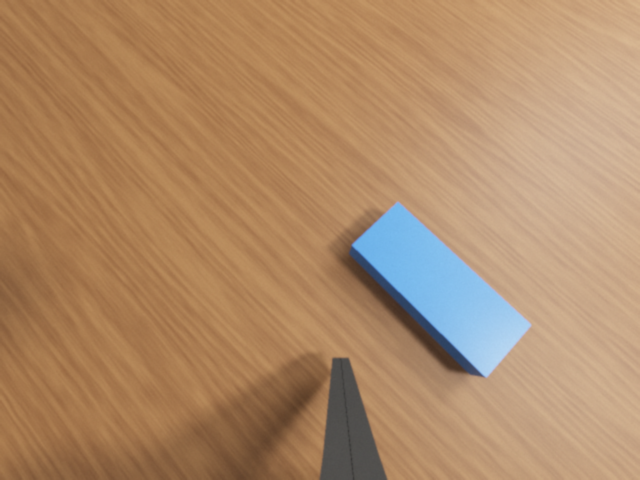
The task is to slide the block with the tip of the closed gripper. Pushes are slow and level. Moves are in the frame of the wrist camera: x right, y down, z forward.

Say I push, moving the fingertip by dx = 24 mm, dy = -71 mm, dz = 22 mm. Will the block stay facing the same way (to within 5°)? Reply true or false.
false

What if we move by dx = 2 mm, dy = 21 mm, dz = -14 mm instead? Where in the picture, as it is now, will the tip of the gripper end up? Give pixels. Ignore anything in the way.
[347, 439]

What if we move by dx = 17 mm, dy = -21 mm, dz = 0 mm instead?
[382, 313]
